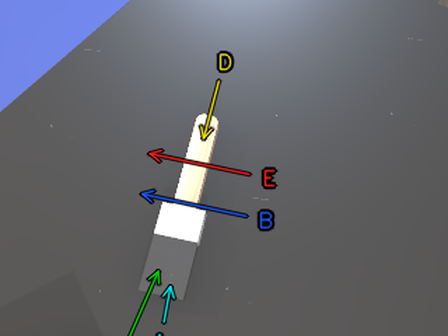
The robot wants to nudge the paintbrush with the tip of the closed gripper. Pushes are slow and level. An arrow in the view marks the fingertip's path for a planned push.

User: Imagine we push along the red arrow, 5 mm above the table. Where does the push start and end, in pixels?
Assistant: From [249, 174] to [149, 153]

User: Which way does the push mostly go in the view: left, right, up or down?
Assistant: left

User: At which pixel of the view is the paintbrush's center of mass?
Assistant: [183, 213]

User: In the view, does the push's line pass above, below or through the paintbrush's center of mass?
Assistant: Above it

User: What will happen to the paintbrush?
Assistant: It slides, and turns counterclockwise by about 35° (seen from above).
